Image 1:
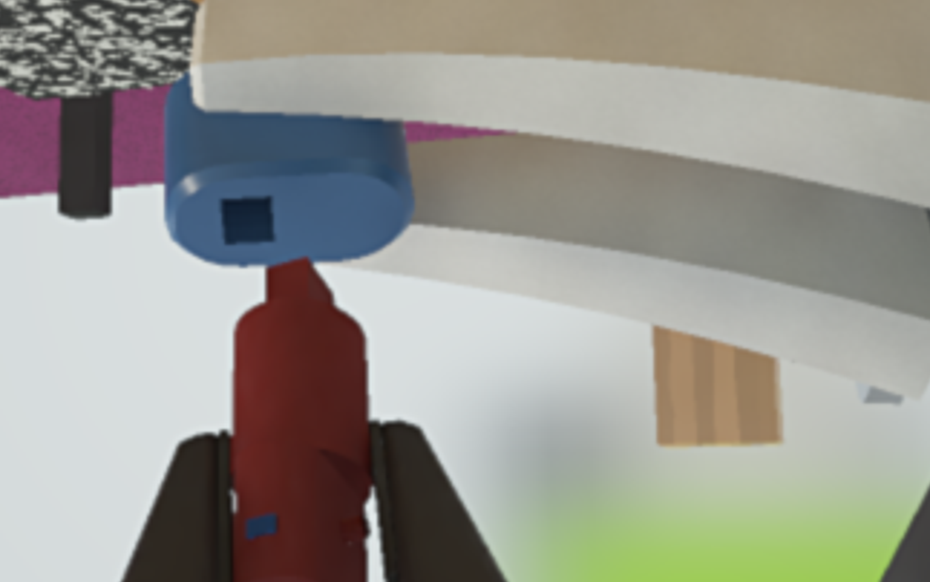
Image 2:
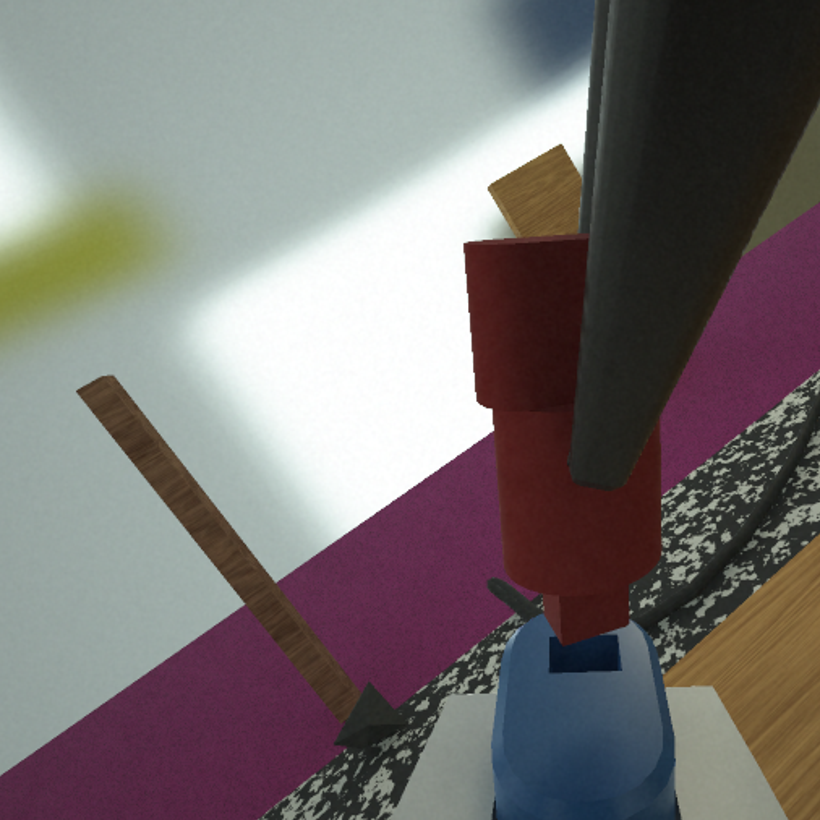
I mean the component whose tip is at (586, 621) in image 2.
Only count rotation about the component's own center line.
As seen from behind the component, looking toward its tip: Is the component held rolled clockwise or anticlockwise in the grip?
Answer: Anticlockwise

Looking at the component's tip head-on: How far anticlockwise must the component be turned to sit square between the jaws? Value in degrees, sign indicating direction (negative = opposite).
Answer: 22.0

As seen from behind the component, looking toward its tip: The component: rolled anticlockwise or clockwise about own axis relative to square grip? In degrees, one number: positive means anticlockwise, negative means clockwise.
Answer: 22.0

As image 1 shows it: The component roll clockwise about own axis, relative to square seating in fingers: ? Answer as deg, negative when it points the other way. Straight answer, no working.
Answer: -22.0
